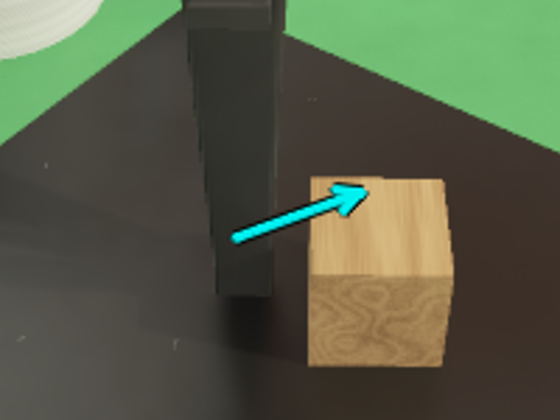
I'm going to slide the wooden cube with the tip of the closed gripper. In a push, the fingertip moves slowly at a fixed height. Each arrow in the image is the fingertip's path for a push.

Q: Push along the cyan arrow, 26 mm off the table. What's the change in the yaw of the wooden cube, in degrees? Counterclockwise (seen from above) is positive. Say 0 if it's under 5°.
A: -37
